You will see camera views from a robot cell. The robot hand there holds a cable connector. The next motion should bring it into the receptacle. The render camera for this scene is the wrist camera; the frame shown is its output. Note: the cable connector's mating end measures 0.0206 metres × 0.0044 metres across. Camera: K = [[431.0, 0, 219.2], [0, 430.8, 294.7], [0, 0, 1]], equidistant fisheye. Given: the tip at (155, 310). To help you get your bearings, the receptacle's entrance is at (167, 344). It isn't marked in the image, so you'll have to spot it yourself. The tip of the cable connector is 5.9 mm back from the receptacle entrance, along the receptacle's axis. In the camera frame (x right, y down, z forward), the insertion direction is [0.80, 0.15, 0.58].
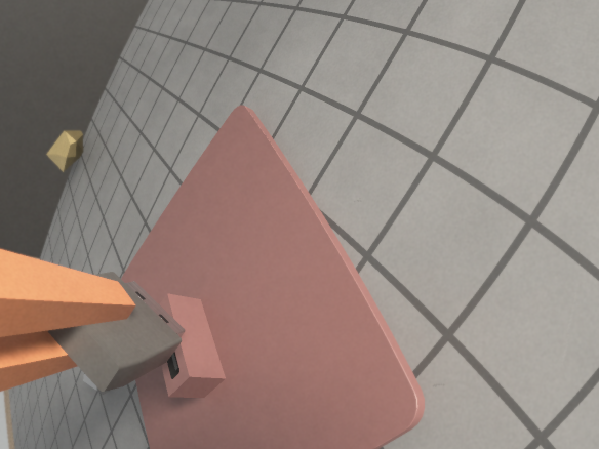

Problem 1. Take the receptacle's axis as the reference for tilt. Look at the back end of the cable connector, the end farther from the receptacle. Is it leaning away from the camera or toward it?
Toward it
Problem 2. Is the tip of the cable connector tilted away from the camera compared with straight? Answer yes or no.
yes
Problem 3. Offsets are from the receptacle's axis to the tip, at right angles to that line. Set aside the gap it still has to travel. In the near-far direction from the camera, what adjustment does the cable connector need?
Move it farther from the camera.
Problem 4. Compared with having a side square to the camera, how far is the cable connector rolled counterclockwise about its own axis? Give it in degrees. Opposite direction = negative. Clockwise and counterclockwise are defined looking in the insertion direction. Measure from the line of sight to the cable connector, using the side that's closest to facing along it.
31
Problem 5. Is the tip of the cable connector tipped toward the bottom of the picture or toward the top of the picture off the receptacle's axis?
up
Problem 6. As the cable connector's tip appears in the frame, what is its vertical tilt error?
Tip tilted up
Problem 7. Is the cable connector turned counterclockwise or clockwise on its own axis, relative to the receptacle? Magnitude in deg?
counterclockwise, 10°
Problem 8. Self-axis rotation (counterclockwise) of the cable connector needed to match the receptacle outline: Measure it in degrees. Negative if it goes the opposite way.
-10
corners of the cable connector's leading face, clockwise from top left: (134, 279), (186, 330), (177, 341), (126, 291)
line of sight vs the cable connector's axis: 35°
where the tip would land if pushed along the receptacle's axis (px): (174, 313)
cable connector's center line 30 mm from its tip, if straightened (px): (49, 293)
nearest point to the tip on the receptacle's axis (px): (149, 341)
